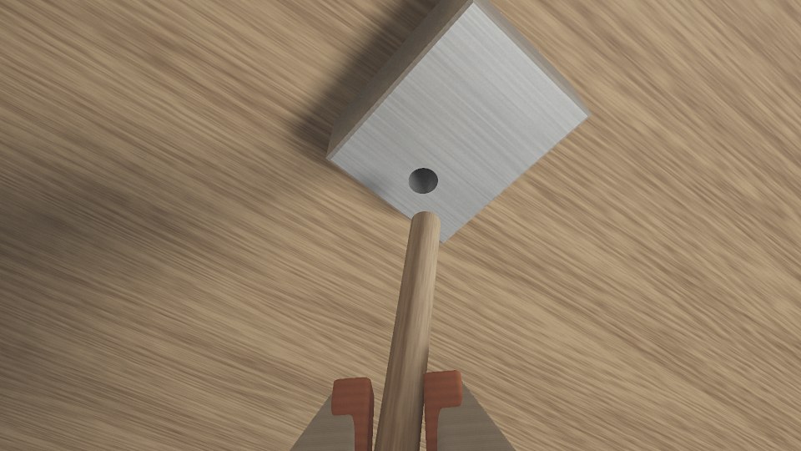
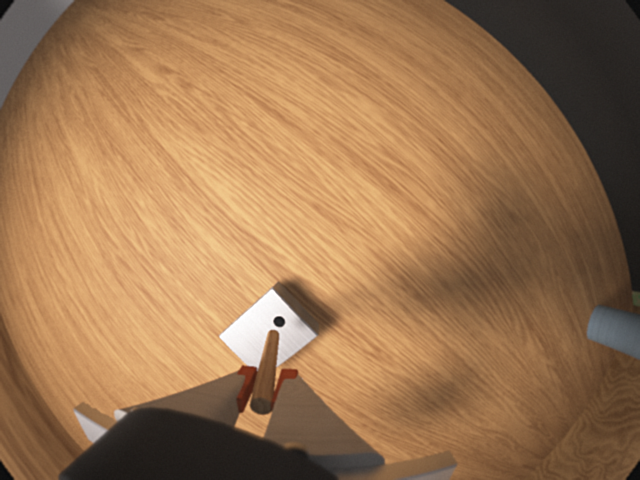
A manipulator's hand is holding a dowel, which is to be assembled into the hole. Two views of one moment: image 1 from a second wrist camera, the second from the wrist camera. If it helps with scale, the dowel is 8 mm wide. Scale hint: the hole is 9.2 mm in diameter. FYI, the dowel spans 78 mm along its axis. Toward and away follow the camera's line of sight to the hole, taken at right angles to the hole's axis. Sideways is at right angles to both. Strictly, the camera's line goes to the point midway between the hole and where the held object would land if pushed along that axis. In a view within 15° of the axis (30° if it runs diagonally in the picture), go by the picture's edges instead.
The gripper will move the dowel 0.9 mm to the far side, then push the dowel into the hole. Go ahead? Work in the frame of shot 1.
No. Swing the dowel's back end 7° right and 3° to the near side, pivoting on its leading end. Then make that move, and guide it straight in.
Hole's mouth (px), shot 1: [423, 181]
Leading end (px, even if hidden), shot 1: [426, 221]
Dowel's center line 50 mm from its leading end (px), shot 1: [406, 373]
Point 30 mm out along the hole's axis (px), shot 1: [427, 239]
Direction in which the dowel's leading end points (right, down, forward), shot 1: [0.12, -0.62, 0.78]
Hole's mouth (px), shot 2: [279, 321]
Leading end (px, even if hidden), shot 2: [273, 334]
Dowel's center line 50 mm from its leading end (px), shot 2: [266, 371]
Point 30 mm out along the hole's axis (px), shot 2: [271, 337]
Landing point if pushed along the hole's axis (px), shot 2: [279, 322]
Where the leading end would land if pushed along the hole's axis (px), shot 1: [423, 178]
